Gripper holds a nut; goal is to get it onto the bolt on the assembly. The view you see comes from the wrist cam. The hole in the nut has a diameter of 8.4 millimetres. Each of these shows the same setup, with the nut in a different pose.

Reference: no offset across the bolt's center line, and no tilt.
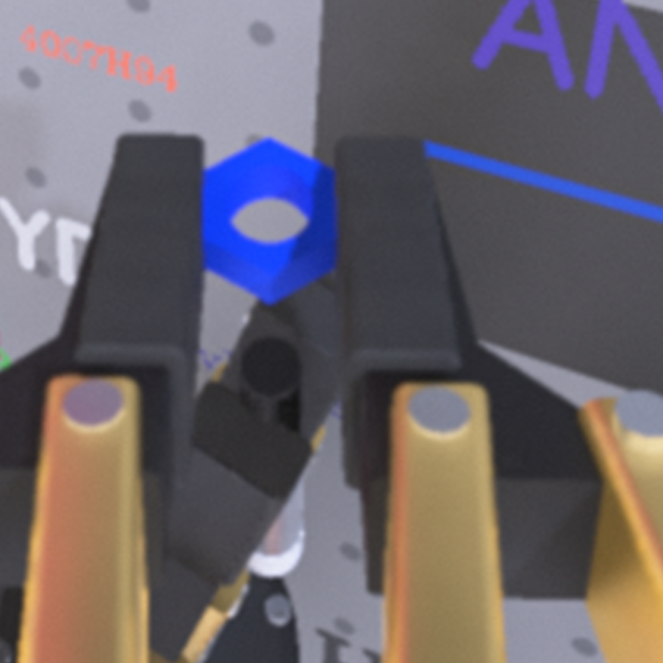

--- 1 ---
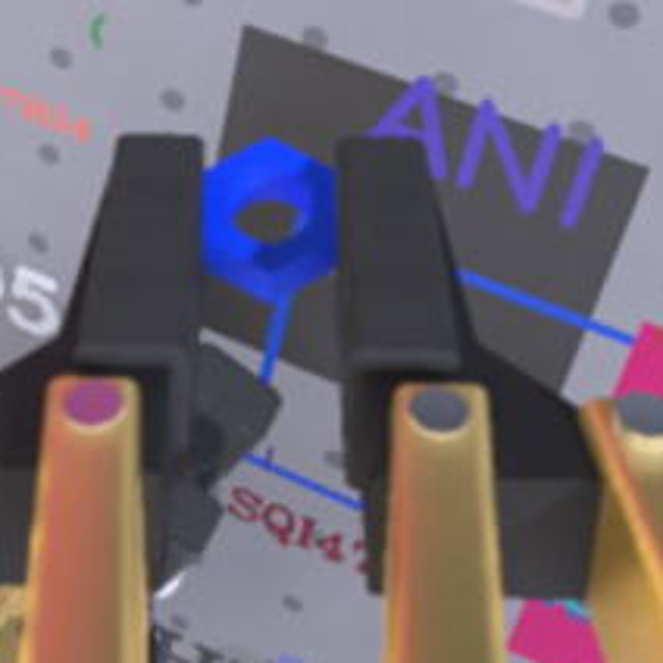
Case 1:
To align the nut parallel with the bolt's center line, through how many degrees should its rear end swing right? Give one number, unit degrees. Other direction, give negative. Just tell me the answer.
9
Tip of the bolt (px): (197, 440)

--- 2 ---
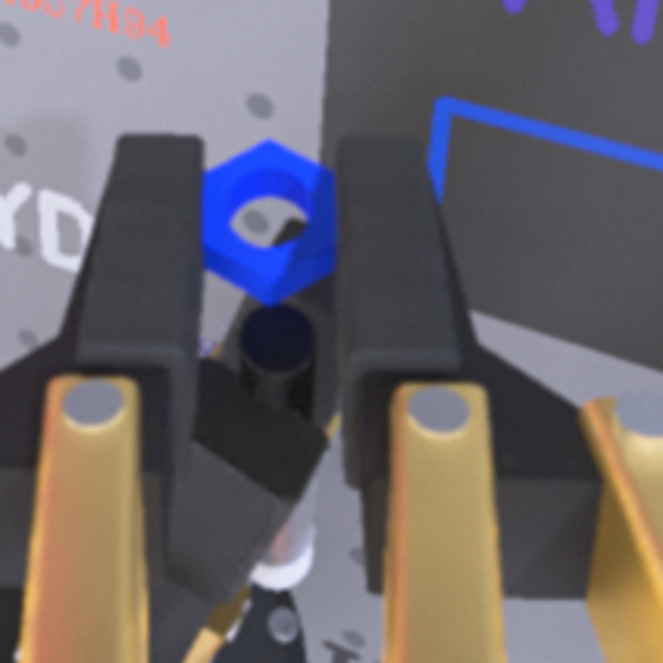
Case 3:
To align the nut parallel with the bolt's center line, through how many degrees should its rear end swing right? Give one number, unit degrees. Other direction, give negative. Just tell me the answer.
0
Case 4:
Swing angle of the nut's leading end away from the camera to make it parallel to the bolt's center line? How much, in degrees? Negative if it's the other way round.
-4
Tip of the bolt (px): (277, 337)
